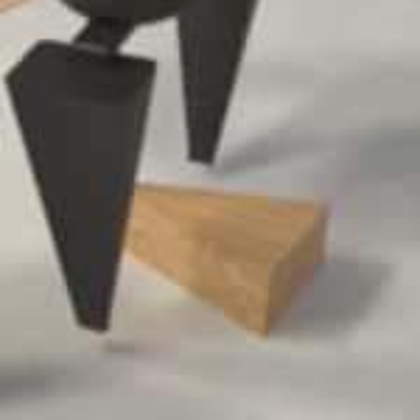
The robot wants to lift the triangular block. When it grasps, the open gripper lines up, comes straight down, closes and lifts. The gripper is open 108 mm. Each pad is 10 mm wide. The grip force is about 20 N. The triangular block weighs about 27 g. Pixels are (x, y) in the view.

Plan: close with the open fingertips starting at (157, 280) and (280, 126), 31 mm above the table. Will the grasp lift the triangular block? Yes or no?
No
